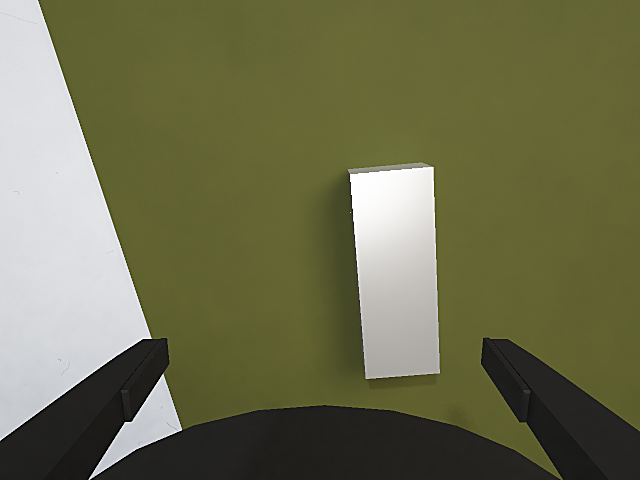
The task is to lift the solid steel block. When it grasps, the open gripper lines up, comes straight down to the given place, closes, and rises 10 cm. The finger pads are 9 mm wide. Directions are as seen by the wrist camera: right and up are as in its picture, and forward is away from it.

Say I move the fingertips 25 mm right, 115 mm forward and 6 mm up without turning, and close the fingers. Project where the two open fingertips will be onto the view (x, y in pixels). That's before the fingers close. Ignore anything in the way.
[282, 290] and [453, 289]

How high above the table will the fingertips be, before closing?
2 mm

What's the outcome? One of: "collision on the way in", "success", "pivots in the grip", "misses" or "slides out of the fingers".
success
